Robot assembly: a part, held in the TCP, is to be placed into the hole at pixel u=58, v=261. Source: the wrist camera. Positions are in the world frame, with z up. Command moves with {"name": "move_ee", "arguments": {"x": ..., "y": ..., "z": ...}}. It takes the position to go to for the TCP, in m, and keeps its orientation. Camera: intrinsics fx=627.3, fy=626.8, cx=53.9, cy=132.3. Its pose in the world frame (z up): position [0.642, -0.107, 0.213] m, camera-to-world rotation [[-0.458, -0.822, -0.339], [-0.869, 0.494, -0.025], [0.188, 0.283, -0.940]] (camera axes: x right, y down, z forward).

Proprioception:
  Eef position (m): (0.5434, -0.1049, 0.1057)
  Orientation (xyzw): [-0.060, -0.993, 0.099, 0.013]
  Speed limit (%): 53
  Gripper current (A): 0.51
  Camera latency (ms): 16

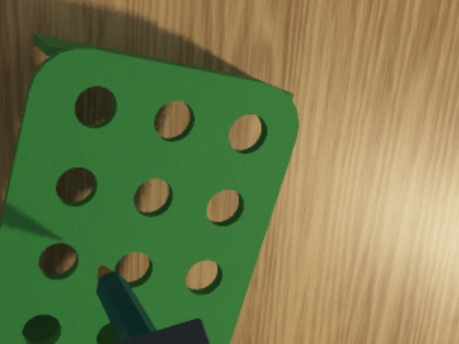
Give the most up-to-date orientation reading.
[-0.060, -0.993, 0.099, 0.013]
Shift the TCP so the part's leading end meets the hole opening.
{"name": "move_ee", "arguments": {"x": 0.5464, "y": -0.0936, "z": 0.0967}}
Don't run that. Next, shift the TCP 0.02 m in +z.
{"name": "move_ee", "arguments": {"x": 0.5434, "y": -0.1049, "z": 0.1257}}
